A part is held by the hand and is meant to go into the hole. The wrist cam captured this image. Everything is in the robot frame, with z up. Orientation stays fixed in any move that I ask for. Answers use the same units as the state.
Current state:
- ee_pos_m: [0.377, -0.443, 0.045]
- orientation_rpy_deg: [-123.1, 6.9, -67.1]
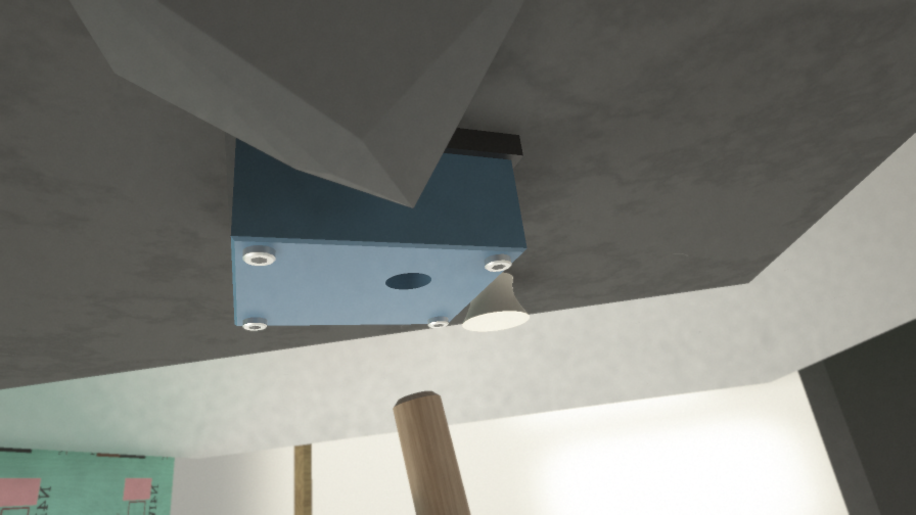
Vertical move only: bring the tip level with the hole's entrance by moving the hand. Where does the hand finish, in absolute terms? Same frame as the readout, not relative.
[0.377, -0.443, 0.015]
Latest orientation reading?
[-123.1, 6.9, -67.1]
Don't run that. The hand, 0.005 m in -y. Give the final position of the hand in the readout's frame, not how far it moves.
[0.377, -0.448, 0.045]
